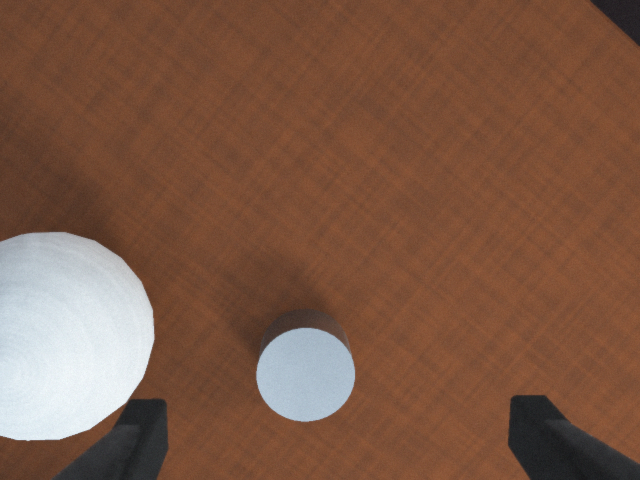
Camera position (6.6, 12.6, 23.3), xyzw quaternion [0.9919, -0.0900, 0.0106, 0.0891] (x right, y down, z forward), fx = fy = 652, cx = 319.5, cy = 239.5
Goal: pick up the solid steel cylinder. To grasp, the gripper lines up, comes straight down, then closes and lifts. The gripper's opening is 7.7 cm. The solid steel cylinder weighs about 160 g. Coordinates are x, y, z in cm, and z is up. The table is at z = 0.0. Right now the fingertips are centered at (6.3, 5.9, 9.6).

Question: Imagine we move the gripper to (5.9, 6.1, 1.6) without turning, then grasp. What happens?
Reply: A finger catches its edge, and pushes it aside.
